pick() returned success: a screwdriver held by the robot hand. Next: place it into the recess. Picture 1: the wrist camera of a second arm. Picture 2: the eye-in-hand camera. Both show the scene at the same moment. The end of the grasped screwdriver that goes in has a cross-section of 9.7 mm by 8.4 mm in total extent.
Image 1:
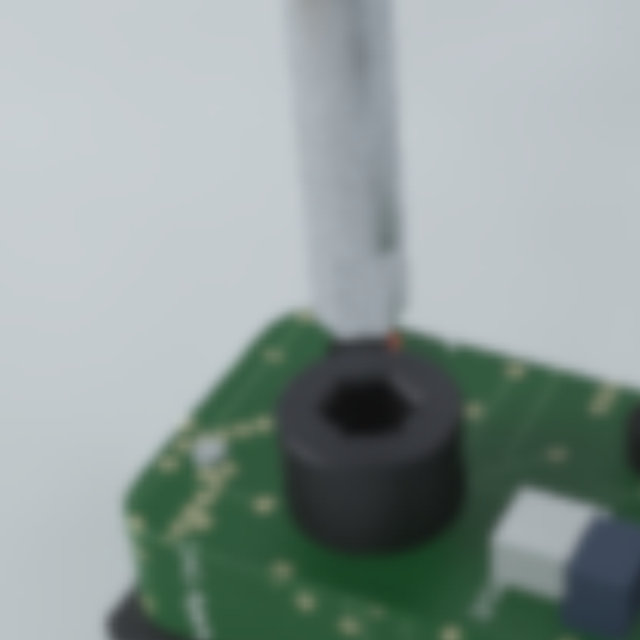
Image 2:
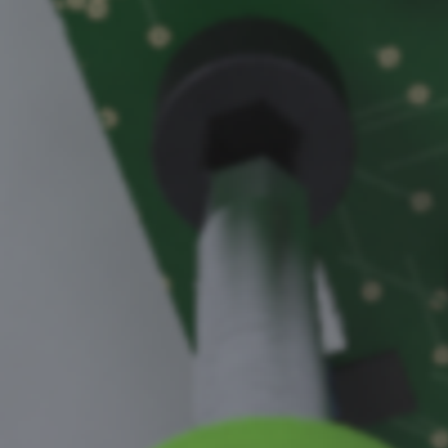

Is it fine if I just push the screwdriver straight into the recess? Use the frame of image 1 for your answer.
Yes. It's lined up and straight, so push it straight in.
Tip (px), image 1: (361, 314)
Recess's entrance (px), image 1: (369, 404)
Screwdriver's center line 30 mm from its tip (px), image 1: (341, 45)
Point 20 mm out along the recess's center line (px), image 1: (357, 246)
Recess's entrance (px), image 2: (253, 154)
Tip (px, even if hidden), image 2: (254, 203)
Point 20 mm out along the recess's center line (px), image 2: (257, 241)
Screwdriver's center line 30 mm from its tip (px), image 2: (260, 363)
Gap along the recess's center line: 12 mm
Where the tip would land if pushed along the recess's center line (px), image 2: (252, 154)
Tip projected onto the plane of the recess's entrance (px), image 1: (368, 404)
